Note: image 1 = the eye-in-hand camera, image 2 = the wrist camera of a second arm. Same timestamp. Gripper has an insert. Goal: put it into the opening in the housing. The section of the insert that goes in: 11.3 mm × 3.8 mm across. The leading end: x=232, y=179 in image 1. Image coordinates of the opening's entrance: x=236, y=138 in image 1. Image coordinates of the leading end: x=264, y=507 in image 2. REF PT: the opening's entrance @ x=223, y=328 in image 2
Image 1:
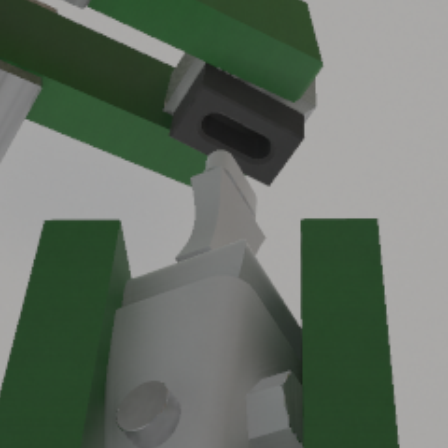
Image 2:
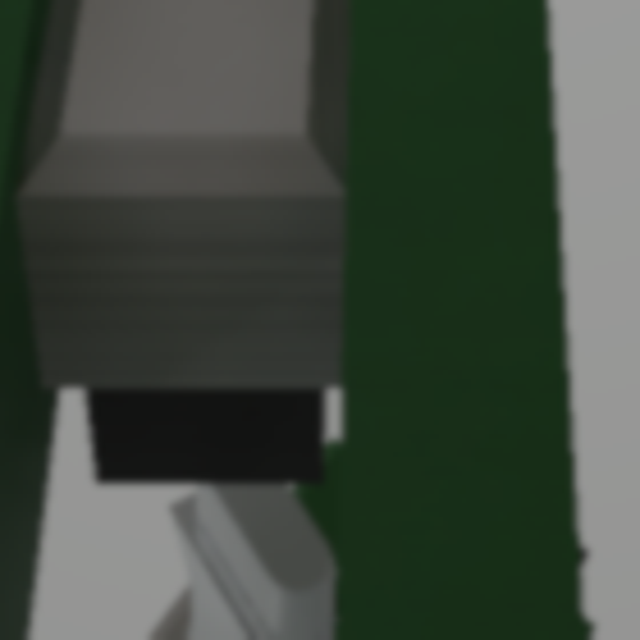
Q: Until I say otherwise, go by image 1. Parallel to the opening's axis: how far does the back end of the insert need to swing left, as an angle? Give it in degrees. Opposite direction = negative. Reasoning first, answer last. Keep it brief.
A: Leading end at x=232, y=179
30 mm back along its center line: x=212, y=334
If it were straight, that would be at x=218, y=325
The difference has a component of 5.2 px left
At about 8.68 px/mm, that's 5.2 / 8.68 = 0.6 mm
Its back end leans asin(0.6 / 30) = 1° that way, so its leading end points right
Answer: -1
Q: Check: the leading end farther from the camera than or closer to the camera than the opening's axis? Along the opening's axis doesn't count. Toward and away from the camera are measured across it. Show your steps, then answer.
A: Image 1: leading end at x=232, y=179, opening at x=236, y=138
Image 2: leading end at x=264, y=507, opening at x=223, y=328
Let g be the gap along the axis, d the offset away from image 1's camera, and s the offset to the right in image 1
s ≈ 0.0 mm
In image 1 it looks 5.8 mm out along the axis: 0.53 g + 0.85 d = 5.8
In image 2 it looks 9.4 mm out along the axis: 0.62 g - 0.42 d - 0.66 s = 9.4
Solving: g = 13.9 mm, d = -1.8 mm
Answer: closer
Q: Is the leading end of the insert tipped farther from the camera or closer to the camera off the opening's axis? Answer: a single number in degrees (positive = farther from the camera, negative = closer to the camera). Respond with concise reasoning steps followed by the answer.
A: If it were straight, the insert would be seen about 34° from end-on
It's seen about 37° from end-on
Its back end leans 37 - 34 = 3° farther from the camera, so its leading end points closer to the camera
Answer: -3
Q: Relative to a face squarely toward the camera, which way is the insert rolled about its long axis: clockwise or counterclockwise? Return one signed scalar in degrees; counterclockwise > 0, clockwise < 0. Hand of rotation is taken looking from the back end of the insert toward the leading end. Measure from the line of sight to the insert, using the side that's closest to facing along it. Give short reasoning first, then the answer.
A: Across its leading end, its midline runs from x=221, y=183 to x=243, y=174
Square to the camera, that would run from x=220, y=177 to x=245, y=180
So it's rolled about 33° counterclockwise
Answer: 33
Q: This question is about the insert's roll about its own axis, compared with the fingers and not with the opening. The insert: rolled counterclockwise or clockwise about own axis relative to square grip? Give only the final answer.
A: counterclockwise
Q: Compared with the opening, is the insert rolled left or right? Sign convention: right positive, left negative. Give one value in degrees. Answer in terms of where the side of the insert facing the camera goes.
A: 33
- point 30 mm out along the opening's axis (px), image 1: x=224, y=260
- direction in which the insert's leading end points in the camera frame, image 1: [0.04, -0.52, 0.85]
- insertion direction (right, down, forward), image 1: [0.01, -0.48, 0.88]
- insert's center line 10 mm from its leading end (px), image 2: x=261, y=614
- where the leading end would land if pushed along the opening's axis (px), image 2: x=254, y=340
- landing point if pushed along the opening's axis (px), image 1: x=237, y=128
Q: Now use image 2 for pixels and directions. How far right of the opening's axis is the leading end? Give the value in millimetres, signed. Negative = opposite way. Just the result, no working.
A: 1.5
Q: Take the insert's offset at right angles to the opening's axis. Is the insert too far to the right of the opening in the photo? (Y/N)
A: Y
